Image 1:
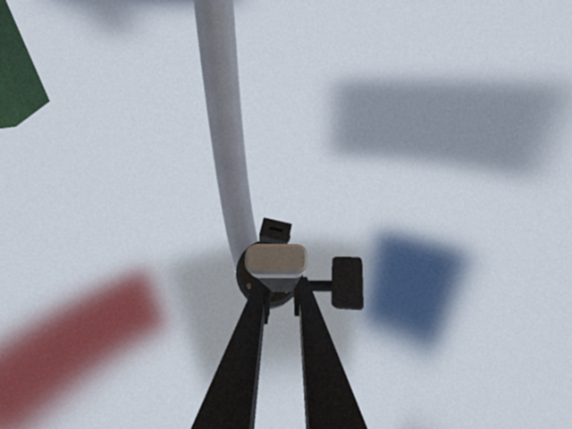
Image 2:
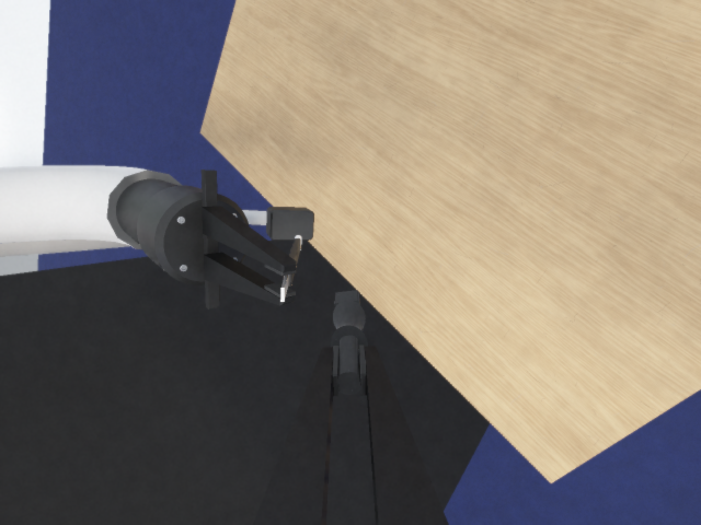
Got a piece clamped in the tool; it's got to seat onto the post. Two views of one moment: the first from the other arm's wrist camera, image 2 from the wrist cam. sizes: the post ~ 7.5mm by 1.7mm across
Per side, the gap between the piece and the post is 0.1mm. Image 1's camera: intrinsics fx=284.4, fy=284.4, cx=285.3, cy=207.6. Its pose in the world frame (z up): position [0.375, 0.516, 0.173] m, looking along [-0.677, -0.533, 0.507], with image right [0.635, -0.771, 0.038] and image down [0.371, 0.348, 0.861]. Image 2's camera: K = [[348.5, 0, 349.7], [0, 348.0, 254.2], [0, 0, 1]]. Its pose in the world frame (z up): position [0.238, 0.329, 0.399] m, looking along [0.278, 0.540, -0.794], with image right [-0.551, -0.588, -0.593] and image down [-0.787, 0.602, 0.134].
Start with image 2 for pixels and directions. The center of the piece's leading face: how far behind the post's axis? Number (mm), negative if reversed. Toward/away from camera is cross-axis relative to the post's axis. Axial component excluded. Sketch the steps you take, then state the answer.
Leading end at [349, 306], post at [282, 295]
Gap along the axis ≈ 1.0 mm
Pushed straight on, it lands at [348, 305]
Its miss has a component of 7.9 px away from the viewer
Scale that way ≈ 1.88 px/mm
Offset = 7.9 / 1.88 = 4.2 mm
Answer: 4.2

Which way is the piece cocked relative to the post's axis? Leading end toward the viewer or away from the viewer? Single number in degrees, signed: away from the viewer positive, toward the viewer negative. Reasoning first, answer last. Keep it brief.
If it were straight, the piece would be seen about 25° from end-on
It's seen about 28° from end-on
Its back end leans 28 - 25 = 3° away from the viewer, so its leading end points toward the viewer
Answer: -3

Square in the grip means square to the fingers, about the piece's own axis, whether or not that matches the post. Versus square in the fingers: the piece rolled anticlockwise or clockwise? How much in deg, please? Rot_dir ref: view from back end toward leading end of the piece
Anticlockwise, 6 degrees

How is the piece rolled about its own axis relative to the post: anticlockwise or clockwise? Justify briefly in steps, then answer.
Across its leading end, its midline runs from [337, 307] to [360, 305]
Matched to the post, that would run from [337, 305] to [360, 307]
So it's rolled about 12° anticlockwise
Answer: Anticlockwise

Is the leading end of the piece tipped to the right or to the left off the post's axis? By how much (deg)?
Right, 3 degrees

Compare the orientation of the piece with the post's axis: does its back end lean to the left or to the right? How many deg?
Left, 3 degrees

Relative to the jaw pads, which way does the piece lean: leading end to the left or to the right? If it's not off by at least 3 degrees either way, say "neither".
neither
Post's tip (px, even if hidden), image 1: [282, 288]
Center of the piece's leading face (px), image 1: [275, 229]
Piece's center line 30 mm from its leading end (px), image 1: [273, 243]
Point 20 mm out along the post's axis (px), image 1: [283, 290]
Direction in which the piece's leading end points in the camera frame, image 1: [0.07, -0.37, -0.92]
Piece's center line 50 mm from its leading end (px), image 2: [349, 373]
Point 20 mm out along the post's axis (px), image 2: [277, 312]
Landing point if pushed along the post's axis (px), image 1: [275, 228]
